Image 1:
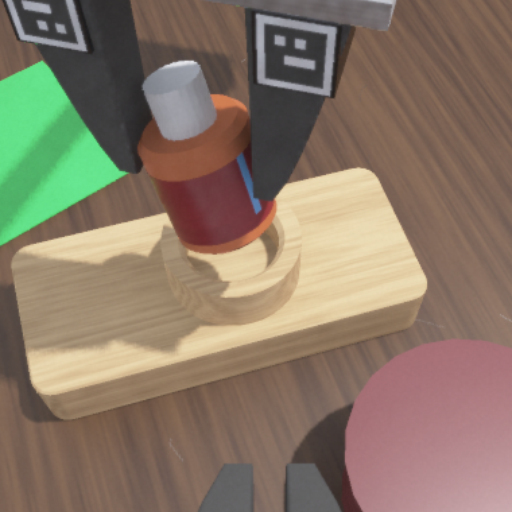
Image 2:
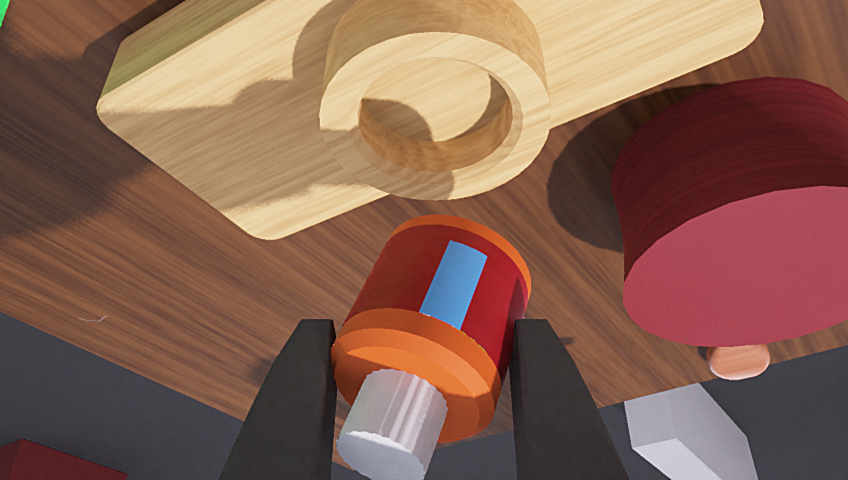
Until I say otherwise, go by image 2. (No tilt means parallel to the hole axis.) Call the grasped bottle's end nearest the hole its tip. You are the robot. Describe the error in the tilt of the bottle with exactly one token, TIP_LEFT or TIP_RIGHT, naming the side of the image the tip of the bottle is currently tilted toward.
TIP_RIGHT
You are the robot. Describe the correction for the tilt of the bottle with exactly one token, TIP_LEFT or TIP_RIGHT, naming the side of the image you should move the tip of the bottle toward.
TIP_LEFT
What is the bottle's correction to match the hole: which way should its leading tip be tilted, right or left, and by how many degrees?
Left, 18 degrees
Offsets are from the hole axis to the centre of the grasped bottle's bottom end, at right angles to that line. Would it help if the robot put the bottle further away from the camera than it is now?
No
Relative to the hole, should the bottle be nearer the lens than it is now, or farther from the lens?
Nearer
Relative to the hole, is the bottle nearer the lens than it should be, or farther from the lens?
Farther
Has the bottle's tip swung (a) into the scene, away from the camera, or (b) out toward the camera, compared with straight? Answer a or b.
a
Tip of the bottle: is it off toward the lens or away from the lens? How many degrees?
Away from the lens, 10°
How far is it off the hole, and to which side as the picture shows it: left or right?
4.1 mm to the right
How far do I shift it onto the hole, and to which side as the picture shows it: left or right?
4.1 mm to the left
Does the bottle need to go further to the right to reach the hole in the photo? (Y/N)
N
